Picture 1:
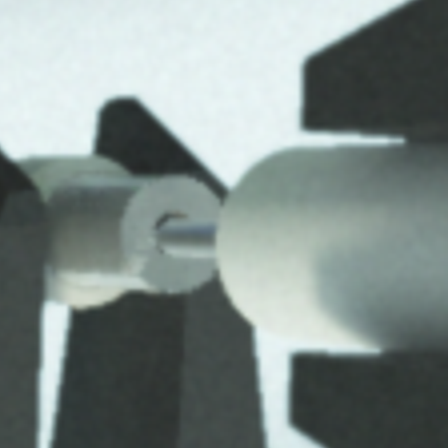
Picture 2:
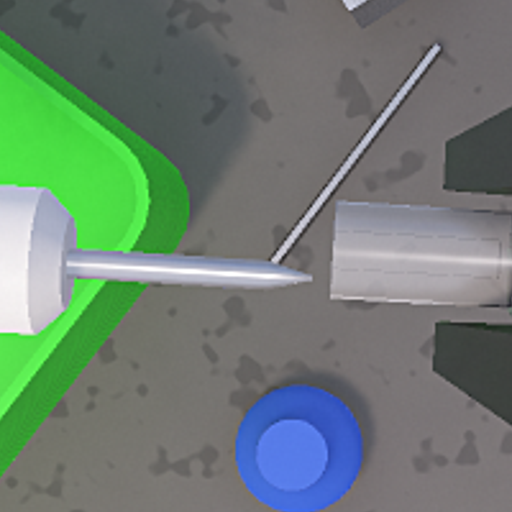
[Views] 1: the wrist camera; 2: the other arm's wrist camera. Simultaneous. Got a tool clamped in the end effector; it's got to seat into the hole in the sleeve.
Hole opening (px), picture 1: (175, 234)
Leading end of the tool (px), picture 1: (152, 236)
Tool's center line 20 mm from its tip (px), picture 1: (303, 242)
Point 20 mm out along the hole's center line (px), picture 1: (325, 240)
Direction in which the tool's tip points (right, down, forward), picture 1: [-0.49, -0.01, 0.87]
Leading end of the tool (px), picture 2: (312, 278)
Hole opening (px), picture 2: (333, 249)
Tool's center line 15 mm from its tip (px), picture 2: (112, 265)
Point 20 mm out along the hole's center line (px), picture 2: (66, 233)
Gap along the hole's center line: 1.5 mm
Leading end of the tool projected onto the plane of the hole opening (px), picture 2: (331, 279)
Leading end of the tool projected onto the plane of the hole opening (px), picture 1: (142, 236)

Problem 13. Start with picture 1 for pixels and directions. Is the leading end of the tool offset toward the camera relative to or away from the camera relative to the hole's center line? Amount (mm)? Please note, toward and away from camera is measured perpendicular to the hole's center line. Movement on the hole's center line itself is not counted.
2.3 mm toward

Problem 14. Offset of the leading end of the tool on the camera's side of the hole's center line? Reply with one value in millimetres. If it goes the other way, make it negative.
2.3

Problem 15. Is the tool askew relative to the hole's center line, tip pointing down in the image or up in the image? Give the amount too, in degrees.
0°

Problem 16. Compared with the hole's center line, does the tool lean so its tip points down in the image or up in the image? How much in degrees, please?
0°

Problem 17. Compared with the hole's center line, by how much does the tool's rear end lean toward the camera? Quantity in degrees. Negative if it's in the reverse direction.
0
